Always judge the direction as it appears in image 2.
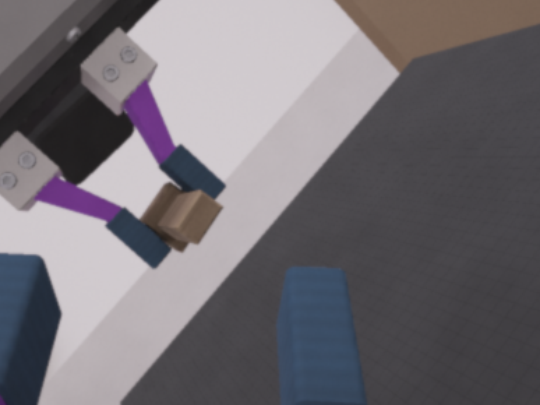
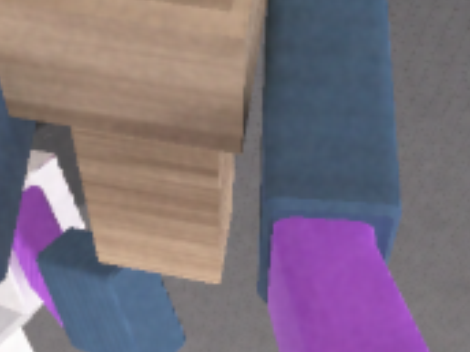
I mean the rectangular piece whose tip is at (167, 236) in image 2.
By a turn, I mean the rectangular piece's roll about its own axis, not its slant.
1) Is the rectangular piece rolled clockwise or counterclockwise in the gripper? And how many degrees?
Clockwise, 6 degrees

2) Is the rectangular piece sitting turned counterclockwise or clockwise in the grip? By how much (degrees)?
Clockwise, 6 degrees
